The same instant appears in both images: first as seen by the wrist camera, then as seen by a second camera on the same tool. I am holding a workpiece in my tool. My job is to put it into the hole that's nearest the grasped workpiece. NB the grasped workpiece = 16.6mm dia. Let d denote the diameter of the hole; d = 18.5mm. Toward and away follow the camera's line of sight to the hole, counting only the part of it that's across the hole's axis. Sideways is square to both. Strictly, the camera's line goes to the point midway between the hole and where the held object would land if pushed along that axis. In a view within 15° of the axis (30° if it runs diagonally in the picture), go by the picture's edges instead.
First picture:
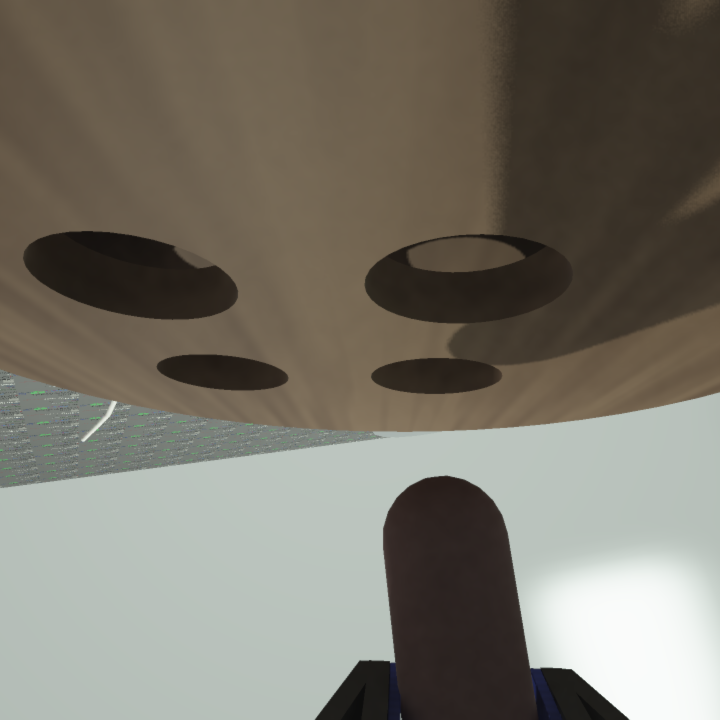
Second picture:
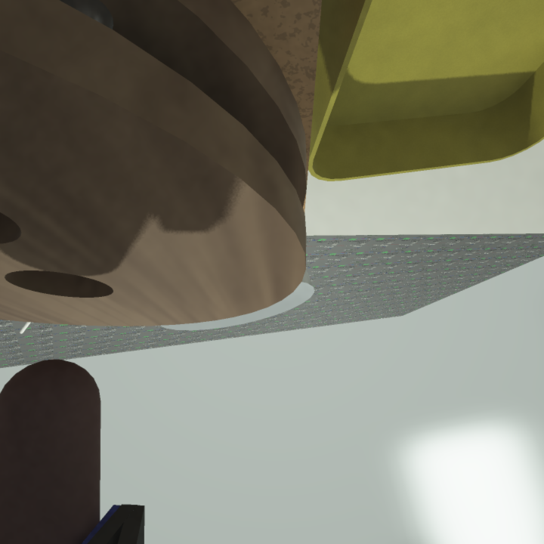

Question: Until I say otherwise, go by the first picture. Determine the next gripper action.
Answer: Tilt the workpiece's rear end 7° left and 3° towards the camera, pivoting on its tip. Shift the workpiece 1.4 mm towards the camera. Then slide it straight in.
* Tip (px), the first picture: (436, 477)
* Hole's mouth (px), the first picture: (435, 377)
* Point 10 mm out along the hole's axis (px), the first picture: (436, 448)
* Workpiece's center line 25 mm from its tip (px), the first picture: (463, 679)
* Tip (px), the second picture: (51, 360)
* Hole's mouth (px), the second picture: (61, 285)
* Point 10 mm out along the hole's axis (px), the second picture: (51, 338)
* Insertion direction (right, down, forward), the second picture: [0.03, -0.95, 0.31]
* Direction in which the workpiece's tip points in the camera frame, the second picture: [-0.10, -0.96, 0.27]
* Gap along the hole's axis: 13.7 mm
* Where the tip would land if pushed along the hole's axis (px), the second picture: (65, 287)
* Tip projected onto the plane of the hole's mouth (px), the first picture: (434, 380)
